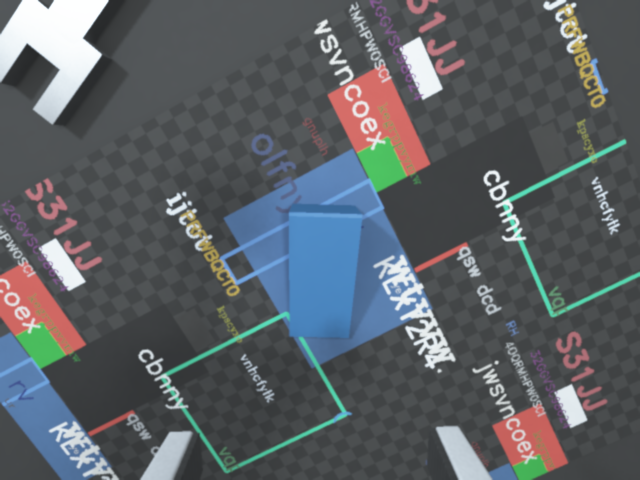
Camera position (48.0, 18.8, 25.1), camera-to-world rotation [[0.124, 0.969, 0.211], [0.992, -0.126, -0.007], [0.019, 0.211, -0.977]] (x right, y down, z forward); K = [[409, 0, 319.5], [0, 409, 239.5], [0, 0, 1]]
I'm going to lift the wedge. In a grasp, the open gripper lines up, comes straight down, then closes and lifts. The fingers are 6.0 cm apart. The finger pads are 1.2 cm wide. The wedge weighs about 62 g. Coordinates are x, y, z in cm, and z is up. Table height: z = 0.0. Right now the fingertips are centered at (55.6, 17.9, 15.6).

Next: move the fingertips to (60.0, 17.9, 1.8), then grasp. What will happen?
The fingers miss it, and close on air.
